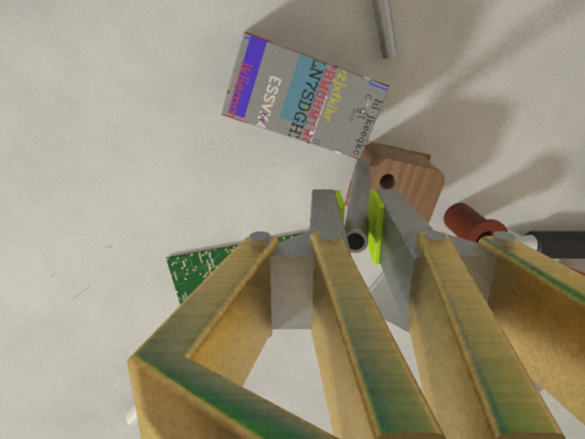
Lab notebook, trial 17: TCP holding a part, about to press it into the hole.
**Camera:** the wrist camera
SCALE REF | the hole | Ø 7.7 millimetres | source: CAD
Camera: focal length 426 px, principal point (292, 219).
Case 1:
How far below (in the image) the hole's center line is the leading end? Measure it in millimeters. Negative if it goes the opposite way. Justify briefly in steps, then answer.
Leading end at (362, 168), hole at (388, 182)
Gap along the axis ≈ 4.5 mm
Pushed straight in, it lands at (360, 165)
Its miss has a component of 16.4 px toward the top of the picture
Scale that way ≈ 2.05 px/mm
Offset = 16.4 / 2.05 = 8.0 mm
Answer: -8.0

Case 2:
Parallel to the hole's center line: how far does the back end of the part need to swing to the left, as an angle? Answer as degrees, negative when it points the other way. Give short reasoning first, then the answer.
Leading end at (362, 168)
50 mm back along its center line: (358, 205)
If it were straight, that would be at (383, 206)
The difference has a component of 25.0 px to the left
At about 2.85 px/mm, that's 25.0 / 2.85 = 8.8 mm
Its back end leans asin(8.8 / 50) = 10° that way, so its leading end points to the right
Answer: -10

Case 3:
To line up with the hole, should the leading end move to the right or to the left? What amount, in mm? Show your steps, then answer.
Leading end at (362, 168), hole at (388, 182)
Gap along the axis ≈ 4.5 mm
Pushed straight in, it lands at (360, 165)
Its miss has a component of 28.7 px to the left
Scale that way ≈ 2.12 px/mm
Offset = 28.7 / 2.12 = 13.5 mm
Answer: 13.5 mm right

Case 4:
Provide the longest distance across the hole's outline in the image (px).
17

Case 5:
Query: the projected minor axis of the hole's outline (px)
15

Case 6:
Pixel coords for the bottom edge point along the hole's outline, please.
(387, 189)

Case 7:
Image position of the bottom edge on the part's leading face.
(361, 176)

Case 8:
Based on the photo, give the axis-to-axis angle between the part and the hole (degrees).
10

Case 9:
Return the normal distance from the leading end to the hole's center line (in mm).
15.7
